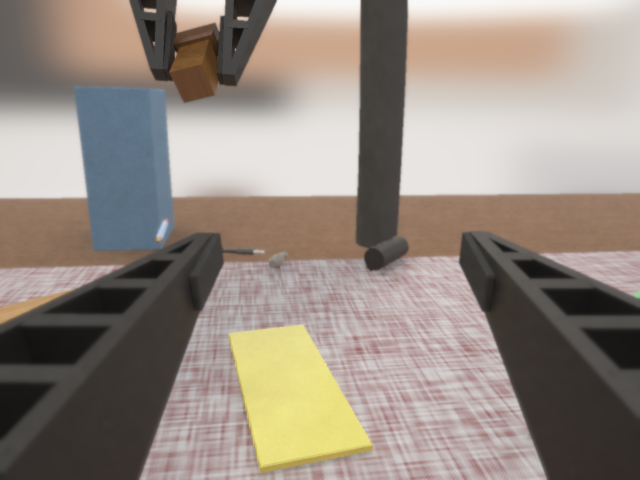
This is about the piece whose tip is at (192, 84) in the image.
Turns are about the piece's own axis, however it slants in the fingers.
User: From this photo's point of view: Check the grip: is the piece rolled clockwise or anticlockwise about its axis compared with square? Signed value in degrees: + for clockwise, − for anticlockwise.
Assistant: -19
